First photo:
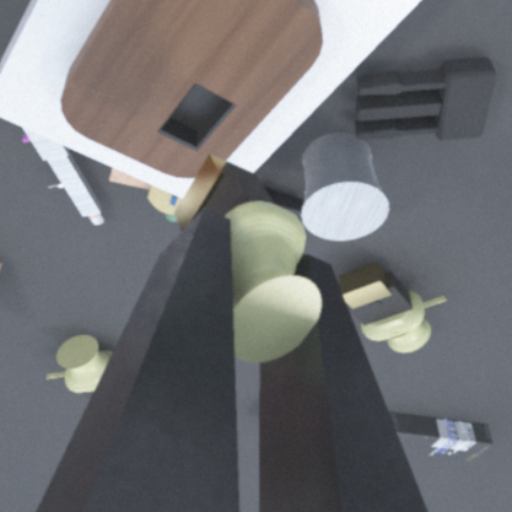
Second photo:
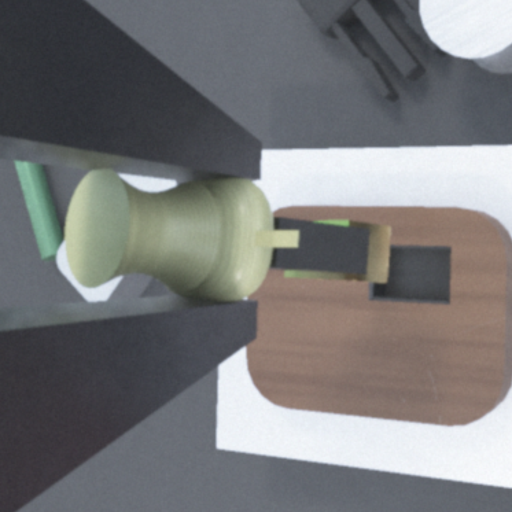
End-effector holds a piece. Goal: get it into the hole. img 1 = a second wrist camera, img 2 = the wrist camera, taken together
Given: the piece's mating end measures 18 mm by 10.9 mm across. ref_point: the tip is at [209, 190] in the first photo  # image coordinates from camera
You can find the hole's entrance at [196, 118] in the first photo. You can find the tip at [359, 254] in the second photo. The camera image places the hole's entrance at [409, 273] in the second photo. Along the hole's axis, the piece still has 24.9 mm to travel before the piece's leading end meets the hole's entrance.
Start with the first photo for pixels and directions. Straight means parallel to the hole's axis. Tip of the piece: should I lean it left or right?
Right.
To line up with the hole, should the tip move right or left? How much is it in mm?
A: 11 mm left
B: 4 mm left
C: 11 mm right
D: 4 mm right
B
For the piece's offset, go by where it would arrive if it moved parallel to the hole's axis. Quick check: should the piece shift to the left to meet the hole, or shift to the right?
It should shift to the left.
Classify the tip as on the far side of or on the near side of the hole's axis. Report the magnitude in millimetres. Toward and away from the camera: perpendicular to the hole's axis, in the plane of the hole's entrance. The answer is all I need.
2 mm to the far side
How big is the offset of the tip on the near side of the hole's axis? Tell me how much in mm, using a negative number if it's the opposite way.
-2
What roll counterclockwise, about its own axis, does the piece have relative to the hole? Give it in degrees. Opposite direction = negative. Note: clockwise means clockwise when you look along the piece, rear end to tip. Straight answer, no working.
0
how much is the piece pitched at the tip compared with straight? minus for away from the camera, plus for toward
-17°
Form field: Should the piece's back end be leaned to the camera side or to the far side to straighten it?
The back end should be leaned 17° to the far side.
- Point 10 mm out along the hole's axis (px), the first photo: [194, 143]
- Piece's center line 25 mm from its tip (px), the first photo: [235, 244]
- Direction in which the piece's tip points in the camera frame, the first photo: [-0.27, -0.51, 0.82]
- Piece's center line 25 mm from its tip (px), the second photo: [250, 243]
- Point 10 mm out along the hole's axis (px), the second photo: [391, 275]
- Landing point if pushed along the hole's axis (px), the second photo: [408, 253]
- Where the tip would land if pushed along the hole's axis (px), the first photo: [210, 125]
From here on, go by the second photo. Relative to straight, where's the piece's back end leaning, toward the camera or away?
It's leaning away from the camera.
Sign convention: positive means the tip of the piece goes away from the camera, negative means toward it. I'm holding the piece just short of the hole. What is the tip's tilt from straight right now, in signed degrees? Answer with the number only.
-21
